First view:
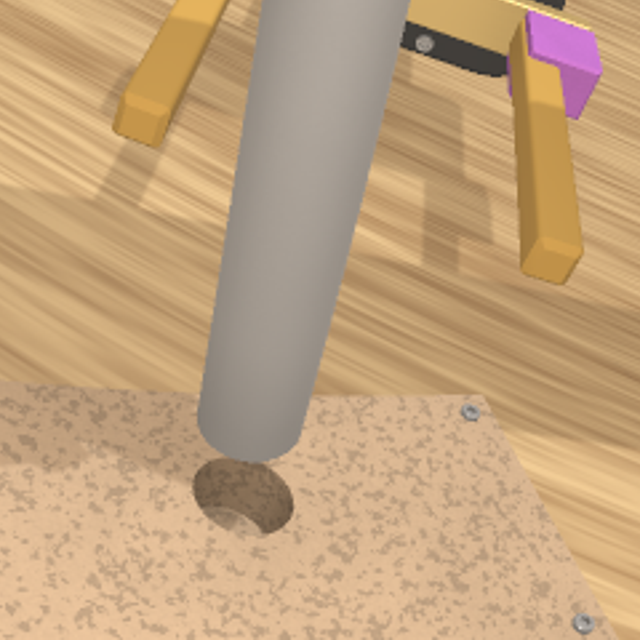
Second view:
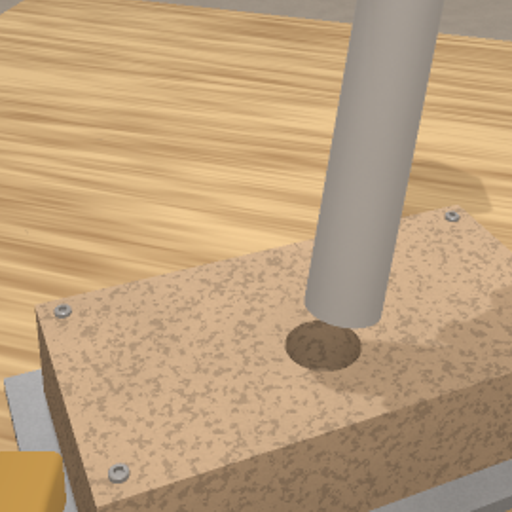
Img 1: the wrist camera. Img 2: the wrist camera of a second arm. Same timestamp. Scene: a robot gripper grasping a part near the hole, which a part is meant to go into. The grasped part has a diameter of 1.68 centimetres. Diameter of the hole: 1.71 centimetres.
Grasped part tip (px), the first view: (249,420)
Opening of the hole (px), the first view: (243,495)
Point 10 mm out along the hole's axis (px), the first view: (261,457)
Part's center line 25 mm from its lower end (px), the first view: (271,316)
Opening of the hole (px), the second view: (323,345)
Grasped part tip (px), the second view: (342,307)
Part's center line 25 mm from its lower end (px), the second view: (362,199)
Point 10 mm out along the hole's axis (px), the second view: (324,308)
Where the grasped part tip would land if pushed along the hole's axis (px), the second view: (340,357)
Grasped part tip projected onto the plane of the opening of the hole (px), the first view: (226,472)
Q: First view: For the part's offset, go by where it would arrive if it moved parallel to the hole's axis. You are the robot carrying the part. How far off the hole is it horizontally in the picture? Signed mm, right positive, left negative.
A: -4.1 mm
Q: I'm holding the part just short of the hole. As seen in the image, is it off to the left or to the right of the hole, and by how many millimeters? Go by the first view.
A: To the left, 4.1 mm
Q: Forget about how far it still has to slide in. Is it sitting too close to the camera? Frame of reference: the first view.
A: No
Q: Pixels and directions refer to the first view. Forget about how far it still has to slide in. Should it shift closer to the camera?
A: Yes
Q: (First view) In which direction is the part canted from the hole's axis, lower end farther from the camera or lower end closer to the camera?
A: Farther
